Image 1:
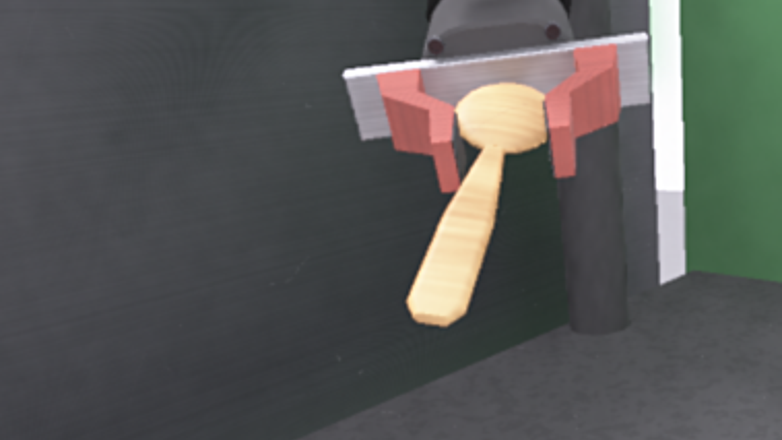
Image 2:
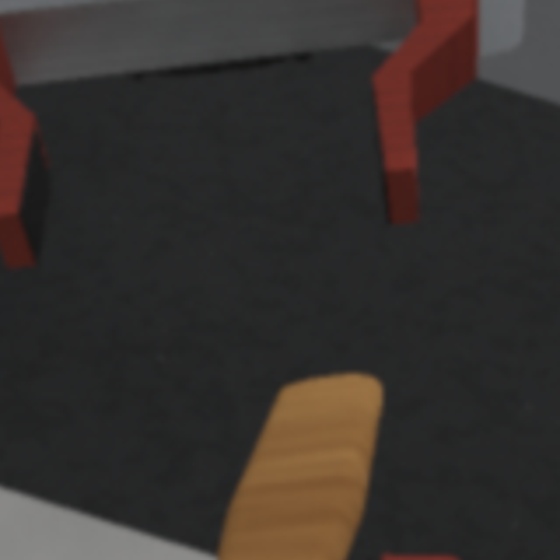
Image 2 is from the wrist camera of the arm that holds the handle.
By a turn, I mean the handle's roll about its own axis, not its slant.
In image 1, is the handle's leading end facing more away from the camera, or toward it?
Toward
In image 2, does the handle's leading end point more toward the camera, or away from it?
Away
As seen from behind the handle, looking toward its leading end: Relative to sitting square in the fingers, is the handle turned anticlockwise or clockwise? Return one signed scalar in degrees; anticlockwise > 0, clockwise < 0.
12.2
